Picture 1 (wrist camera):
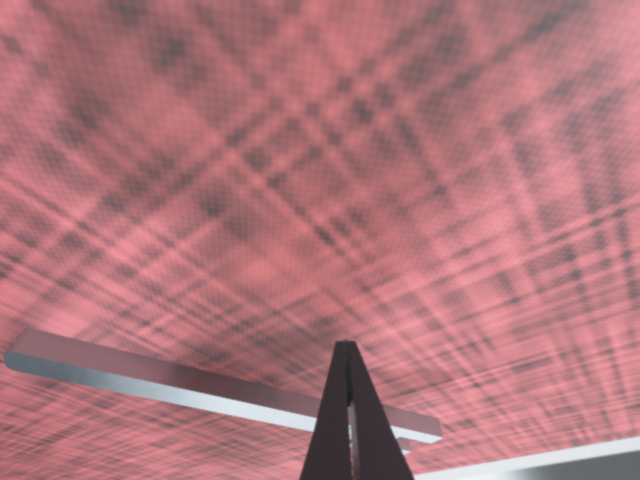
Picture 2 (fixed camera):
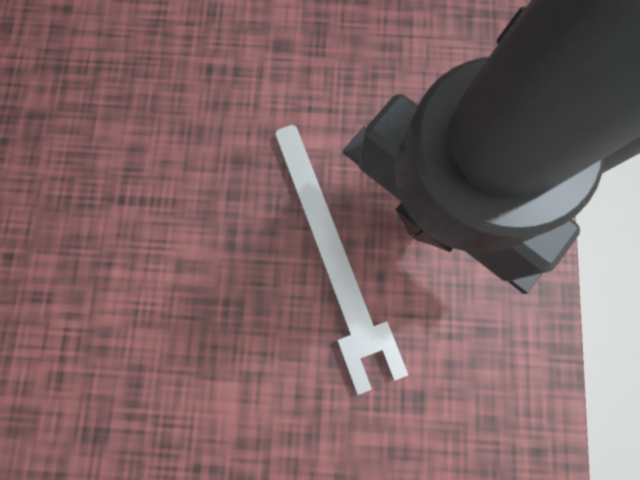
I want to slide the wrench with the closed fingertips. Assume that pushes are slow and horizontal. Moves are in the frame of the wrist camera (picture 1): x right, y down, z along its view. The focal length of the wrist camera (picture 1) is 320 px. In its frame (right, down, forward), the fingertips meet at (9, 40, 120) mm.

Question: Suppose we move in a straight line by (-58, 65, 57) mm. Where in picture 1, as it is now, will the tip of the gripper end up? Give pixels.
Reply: (232, 429)

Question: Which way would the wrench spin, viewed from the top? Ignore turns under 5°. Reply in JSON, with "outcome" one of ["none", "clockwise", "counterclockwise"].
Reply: {"outcome": "counterclockwise"}
